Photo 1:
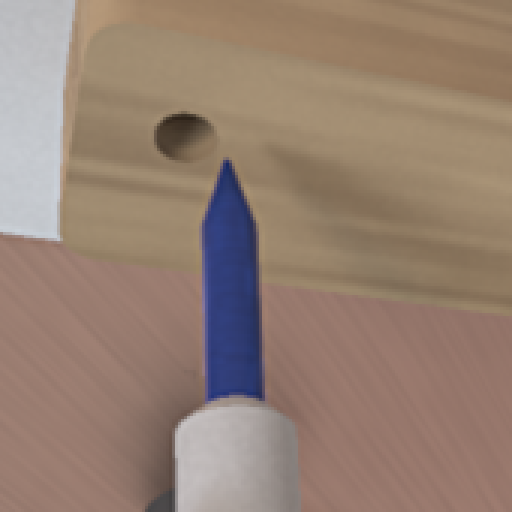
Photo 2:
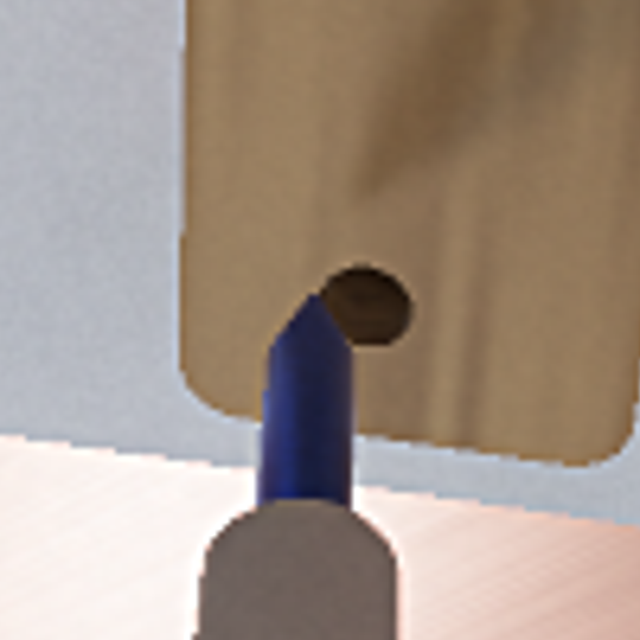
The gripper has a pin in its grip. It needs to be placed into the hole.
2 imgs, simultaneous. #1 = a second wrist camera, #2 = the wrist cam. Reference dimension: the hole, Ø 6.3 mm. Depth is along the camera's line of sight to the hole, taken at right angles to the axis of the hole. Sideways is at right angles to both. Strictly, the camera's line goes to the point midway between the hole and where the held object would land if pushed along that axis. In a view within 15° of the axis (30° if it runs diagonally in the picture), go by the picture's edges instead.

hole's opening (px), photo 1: [185, 138]
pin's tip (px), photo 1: [227, 161]
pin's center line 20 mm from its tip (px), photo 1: [233, 334]
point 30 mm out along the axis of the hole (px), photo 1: [194, 366]
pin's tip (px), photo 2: [314, 298]
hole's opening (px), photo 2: [366, 307]
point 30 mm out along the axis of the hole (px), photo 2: [274, 570]
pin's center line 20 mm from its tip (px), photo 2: [305, 471]
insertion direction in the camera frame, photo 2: [-0.02, -0.56, 0.83]
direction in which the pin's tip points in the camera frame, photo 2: [-0.18, -0.56, 0.81]
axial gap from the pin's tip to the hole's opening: 5.4 mm
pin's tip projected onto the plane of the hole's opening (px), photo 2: [329, 258]
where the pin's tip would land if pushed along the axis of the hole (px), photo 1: [224, 124]
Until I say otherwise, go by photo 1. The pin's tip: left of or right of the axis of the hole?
right
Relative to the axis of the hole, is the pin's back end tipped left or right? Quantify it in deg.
1° left
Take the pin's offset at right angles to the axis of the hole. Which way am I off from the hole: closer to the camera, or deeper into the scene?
Closer to the camera.
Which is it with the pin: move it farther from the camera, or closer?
Move it farther from the camera, 1.8 mm.
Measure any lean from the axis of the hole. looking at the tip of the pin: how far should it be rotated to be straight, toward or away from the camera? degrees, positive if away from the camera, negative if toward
+9°
